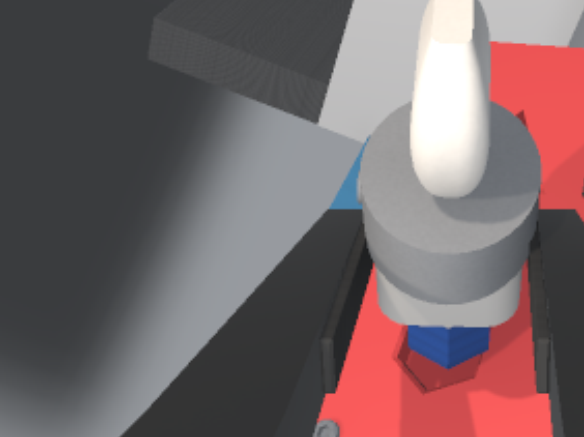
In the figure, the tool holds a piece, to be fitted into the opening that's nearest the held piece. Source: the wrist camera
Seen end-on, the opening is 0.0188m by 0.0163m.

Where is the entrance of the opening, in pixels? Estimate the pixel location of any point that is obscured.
(441, 340)
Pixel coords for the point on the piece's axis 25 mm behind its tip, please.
(450, 245)
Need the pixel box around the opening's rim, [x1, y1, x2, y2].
[397, 295, 486, 387]
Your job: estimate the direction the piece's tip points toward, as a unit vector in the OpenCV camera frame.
[-0.04, 0.73, 0.68]
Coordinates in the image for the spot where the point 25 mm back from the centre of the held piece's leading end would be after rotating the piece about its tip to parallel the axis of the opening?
(395, 276)
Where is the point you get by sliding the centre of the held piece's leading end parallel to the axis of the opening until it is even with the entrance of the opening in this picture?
(458, 340)
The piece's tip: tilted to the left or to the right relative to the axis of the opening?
left
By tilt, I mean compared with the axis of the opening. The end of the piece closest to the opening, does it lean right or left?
It leans left.
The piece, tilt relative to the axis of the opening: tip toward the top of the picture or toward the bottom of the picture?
down
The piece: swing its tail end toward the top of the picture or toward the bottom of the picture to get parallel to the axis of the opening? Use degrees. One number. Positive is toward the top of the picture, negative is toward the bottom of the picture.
-12
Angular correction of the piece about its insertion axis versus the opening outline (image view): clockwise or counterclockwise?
clockwise
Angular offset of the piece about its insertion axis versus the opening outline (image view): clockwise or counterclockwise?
counterclockwise
